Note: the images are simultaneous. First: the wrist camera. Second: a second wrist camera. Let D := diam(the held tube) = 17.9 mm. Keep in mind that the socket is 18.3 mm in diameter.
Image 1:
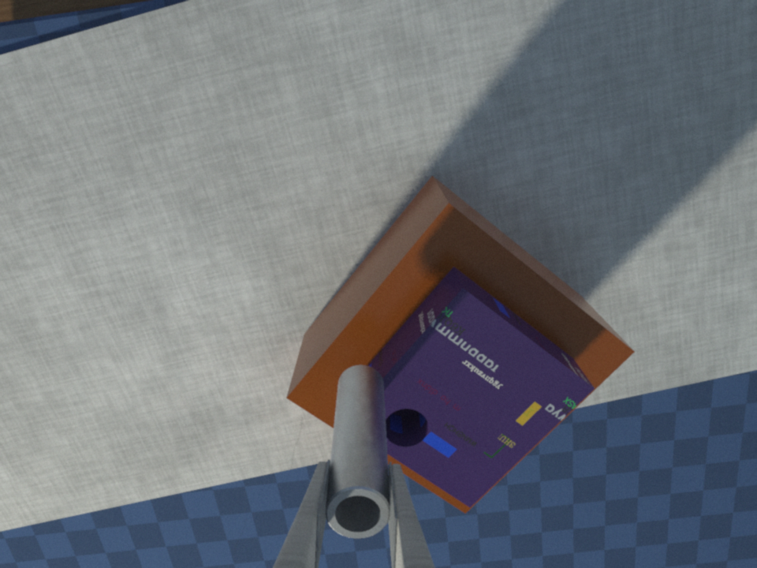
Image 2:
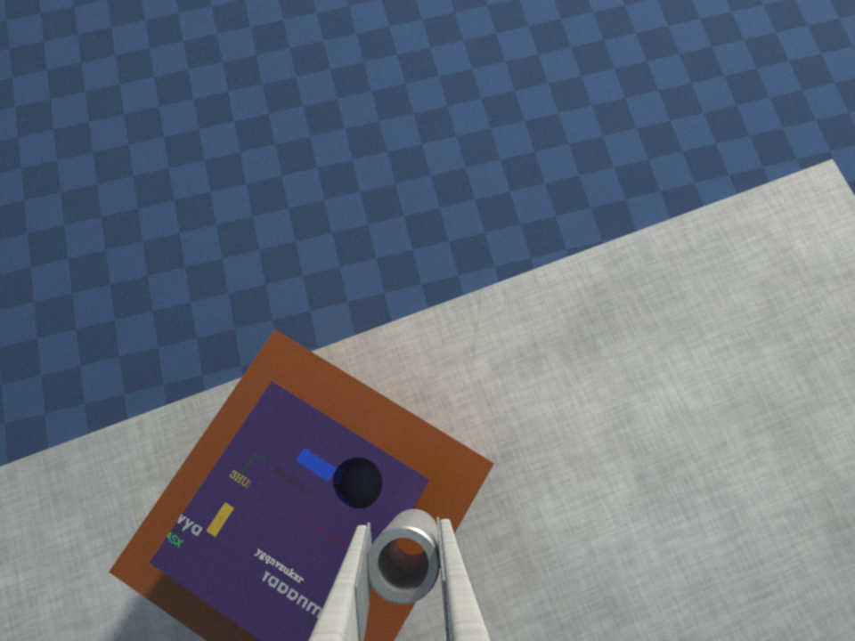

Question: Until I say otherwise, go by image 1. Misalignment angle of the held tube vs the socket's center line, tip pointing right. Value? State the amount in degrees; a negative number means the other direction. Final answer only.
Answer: -1
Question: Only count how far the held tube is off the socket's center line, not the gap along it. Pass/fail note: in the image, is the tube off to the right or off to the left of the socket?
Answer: Off to the left
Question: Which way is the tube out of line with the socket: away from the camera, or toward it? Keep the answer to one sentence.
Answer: It is out of line toward the camera.
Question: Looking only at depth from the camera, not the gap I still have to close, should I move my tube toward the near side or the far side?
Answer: Toward the far side.
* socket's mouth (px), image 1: (406,428)
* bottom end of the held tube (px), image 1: (360,385)
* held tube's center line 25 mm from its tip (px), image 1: (360,421)
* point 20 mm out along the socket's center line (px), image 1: (408,459)
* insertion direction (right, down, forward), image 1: [0.00, -0.35, 0.94]
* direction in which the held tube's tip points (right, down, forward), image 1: [-0.02, -0.33, 0.94]
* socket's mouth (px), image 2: (357,483)
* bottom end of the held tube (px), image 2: (413,535)
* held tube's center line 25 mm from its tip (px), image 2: (410,543)
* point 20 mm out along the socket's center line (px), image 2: (350,483)
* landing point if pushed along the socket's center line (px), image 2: (413,535)
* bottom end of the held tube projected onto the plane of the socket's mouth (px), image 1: (360,384)
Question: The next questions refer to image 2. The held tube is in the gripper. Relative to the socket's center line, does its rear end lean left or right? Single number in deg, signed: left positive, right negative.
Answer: +1
